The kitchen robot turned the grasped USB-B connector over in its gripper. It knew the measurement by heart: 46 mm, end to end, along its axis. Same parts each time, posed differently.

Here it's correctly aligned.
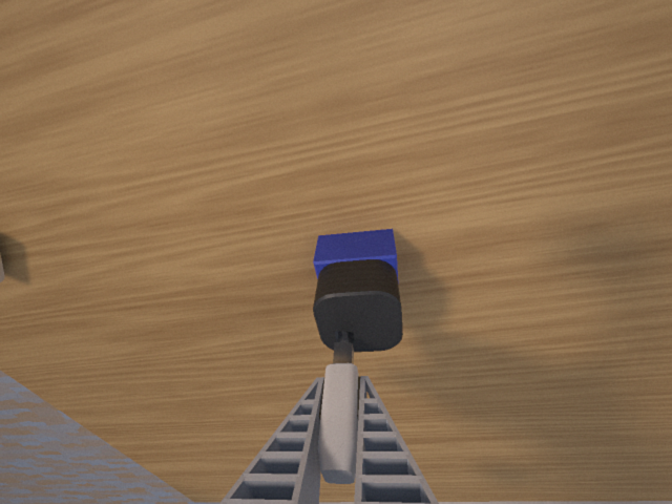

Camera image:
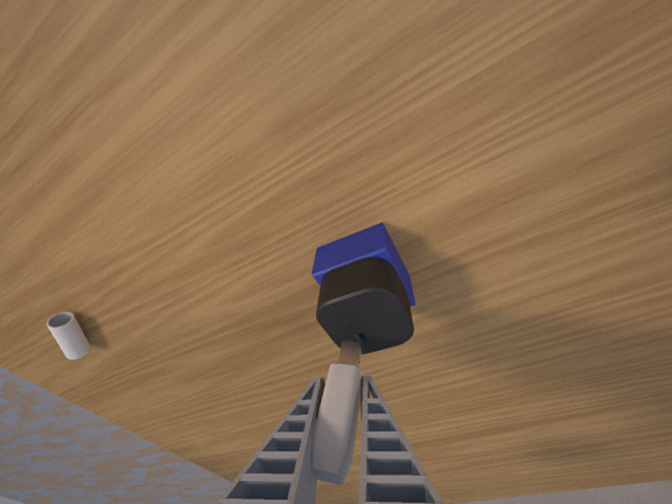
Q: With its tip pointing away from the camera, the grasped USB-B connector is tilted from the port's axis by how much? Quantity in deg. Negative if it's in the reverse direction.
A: -3
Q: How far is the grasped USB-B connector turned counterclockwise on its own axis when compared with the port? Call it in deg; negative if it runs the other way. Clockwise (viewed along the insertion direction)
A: -19
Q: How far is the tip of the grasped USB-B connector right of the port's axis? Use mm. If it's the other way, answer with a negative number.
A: -2
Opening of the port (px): (357, 339)
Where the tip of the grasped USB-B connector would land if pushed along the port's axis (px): (352, 335)
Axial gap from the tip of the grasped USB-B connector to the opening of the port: 6 mm

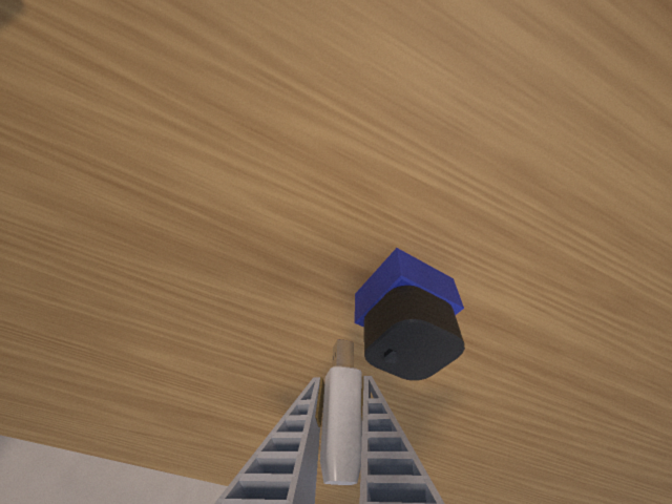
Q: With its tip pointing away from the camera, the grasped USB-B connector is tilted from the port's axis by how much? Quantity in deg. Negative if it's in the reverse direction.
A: -12
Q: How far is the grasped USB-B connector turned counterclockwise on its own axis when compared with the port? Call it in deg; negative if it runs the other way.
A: 16
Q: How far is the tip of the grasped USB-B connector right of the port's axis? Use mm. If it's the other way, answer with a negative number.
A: -20
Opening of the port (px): (390, 356)
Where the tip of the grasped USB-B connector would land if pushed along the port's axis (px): (344, 338)
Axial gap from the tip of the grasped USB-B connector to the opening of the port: 3 mm

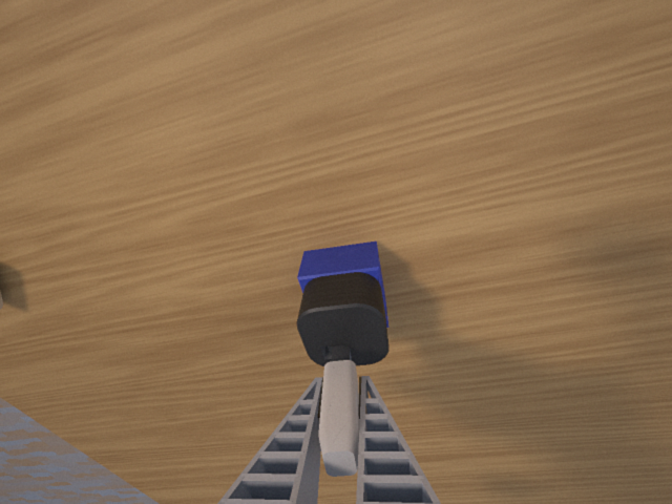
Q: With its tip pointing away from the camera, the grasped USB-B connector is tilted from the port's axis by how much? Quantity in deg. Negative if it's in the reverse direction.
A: 11
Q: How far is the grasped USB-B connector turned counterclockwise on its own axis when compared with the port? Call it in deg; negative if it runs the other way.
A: -3
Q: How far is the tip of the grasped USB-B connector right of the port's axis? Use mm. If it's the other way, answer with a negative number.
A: 5
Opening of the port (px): (331, 352)
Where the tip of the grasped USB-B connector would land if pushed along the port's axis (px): (342, 351)
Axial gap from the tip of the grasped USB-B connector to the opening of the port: 1 mm

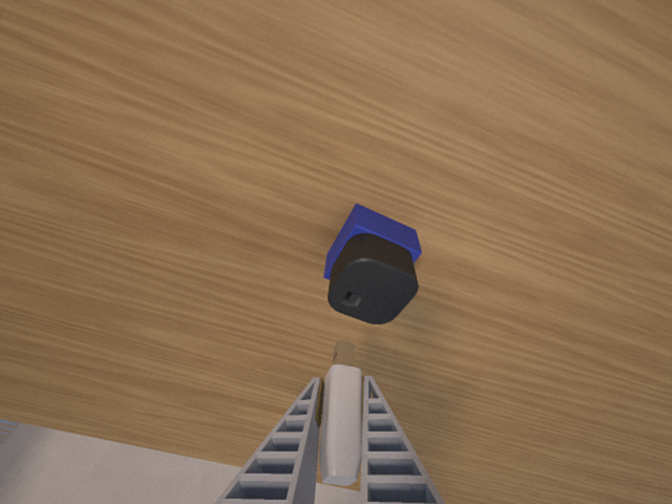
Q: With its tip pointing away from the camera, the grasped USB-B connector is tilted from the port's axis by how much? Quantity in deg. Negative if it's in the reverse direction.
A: -6
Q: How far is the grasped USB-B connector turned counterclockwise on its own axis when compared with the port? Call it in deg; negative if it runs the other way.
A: 10
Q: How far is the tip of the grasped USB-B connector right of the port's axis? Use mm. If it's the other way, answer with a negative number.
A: -3
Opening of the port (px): (351, 300)
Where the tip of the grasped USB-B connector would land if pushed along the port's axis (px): (346, 305)
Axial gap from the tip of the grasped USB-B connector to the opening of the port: 23 mm

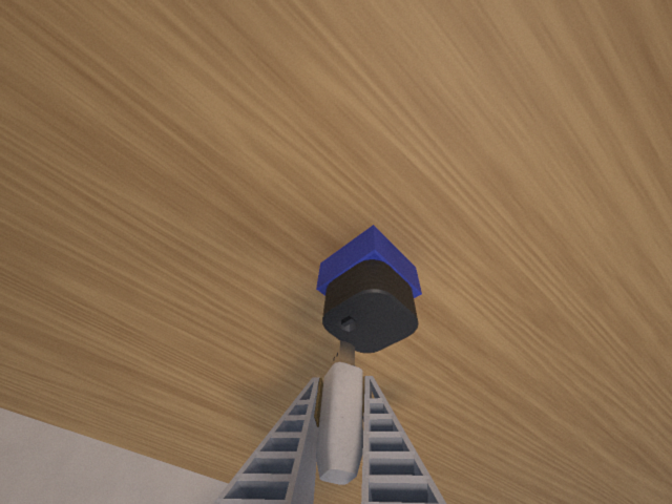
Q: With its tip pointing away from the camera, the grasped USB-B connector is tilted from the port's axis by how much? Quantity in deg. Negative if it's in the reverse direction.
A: 0
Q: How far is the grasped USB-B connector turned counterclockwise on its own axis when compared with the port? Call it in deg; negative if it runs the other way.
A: 24
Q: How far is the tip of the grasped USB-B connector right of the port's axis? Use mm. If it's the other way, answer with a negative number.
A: -1
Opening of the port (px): (347, 324)
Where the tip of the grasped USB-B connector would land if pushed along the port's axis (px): (345, 326)
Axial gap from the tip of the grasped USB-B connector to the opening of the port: 11 mm
